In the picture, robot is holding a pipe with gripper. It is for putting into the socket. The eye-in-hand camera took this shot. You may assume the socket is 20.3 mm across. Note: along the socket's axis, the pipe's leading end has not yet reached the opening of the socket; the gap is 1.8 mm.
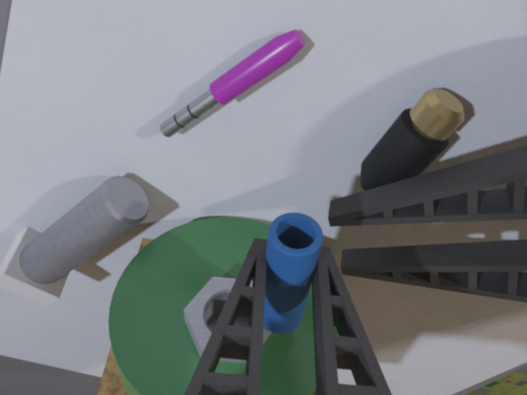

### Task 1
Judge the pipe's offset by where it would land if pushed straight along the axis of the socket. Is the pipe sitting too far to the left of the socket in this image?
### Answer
No
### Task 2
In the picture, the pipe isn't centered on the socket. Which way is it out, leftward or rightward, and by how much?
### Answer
Rightward, 19 mm
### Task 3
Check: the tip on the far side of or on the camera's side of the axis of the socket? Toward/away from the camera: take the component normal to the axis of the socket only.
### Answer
far side
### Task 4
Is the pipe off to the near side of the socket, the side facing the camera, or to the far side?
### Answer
far
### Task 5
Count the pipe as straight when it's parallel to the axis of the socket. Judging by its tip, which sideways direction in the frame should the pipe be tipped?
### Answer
Left
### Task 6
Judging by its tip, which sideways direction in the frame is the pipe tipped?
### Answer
Right
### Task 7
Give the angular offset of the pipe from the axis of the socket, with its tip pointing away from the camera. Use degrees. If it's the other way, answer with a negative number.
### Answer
1.4
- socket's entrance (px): (231, 313)
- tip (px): (280, 313)
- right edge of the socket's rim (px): (256, 317)
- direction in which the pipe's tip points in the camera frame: [-0.10, 0.67, 0.73]
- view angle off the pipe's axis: 27.8°
